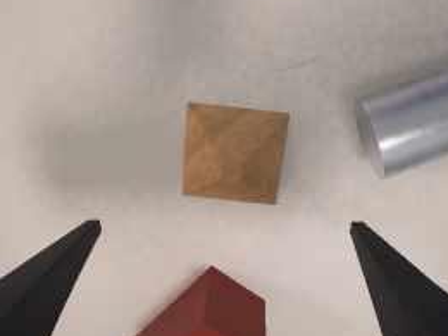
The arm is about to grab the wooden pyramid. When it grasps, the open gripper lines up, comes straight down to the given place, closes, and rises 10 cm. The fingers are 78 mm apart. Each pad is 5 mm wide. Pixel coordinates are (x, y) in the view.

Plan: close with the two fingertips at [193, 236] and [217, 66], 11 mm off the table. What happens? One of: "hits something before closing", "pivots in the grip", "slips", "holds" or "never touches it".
slips
